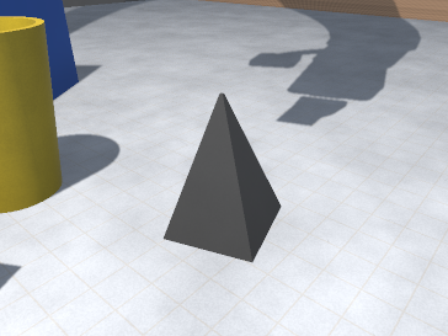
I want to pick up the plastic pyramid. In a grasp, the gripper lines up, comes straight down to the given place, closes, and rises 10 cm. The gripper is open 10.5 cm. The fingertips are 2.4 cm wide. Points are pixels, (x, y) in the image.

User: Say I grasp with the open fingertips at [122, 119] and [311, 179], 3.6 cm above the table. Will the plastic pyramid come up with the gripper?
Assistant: Yes.
